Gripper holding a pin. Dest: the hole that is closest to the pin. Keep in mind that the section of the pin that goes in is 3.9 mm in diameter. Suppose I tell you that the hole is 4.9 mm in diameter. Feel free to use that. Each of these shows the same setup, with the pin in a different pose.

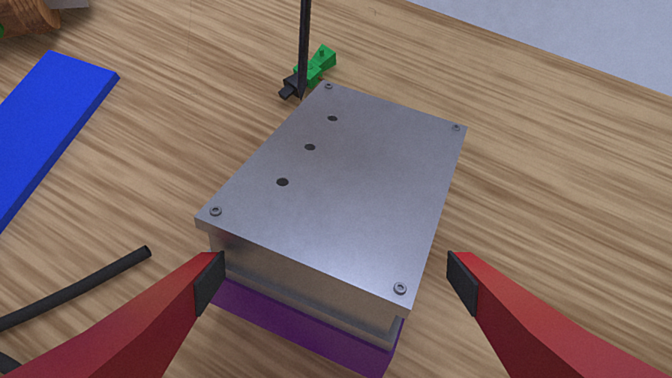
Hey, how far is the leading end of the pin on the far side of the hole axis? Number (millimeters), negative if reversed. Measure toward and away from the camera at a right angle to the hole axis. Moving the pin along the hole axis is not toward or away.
1.4
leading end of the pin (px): (300,100)

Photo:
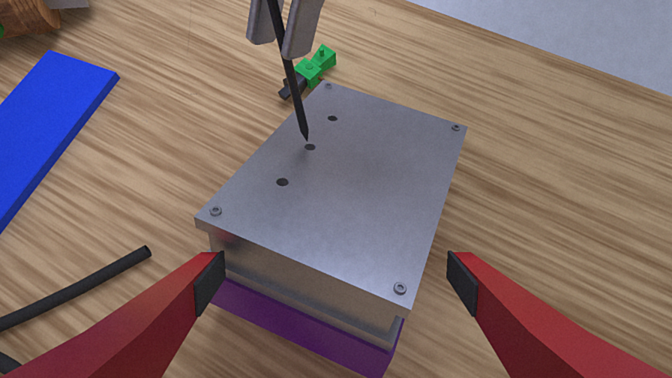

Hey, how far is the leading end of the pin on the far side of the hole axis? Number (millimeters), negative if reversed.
1.6
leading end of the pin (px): (307,141)

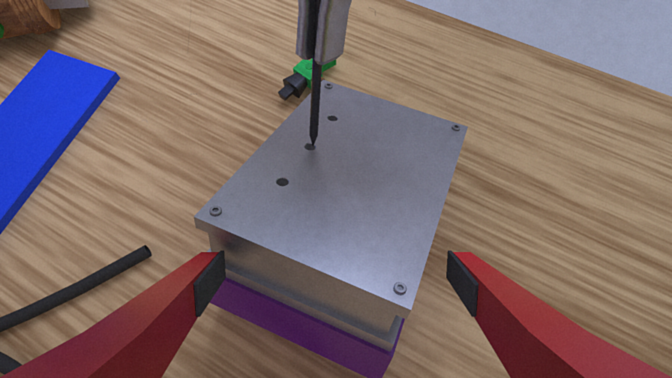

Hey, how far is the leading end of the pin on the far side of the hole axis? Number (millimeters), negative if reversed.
0.8
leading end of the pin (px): (313,145)

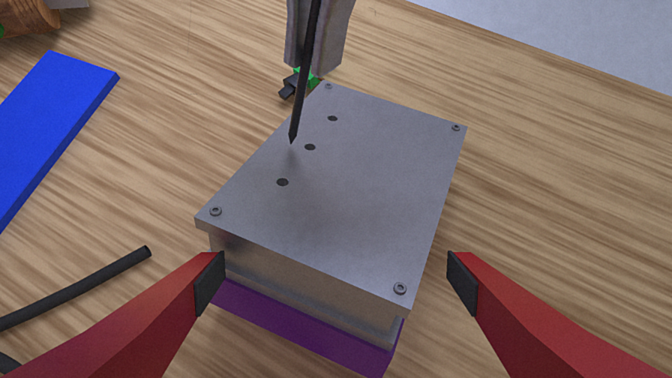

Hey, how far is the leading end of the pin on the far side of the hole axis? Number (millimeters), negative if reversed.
-1.5
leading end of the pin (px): (290,144)

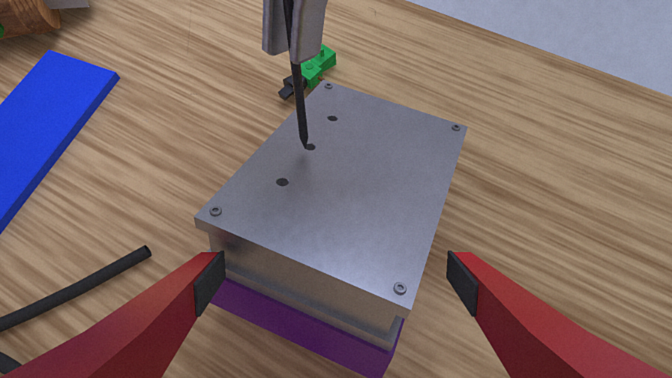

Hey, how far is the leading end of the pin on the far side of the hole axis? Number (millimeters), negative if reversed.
-4.0
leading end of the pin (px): (305,148)

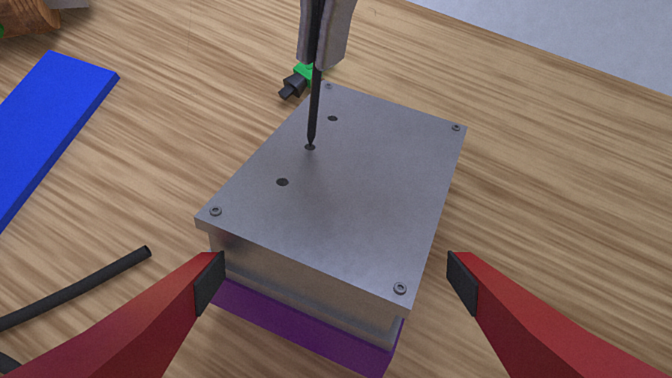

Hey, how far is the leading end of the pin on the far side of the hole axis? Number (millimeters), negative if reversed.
0.0
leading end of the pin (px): (310,146)

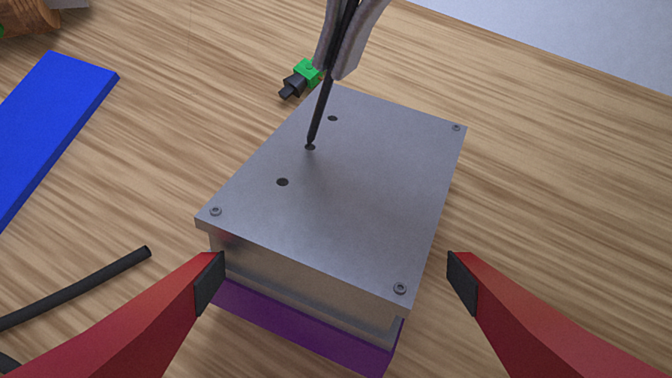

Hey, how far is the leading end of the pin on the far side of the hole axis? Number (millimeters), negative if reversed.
-0.6
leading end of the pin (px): (307,146)
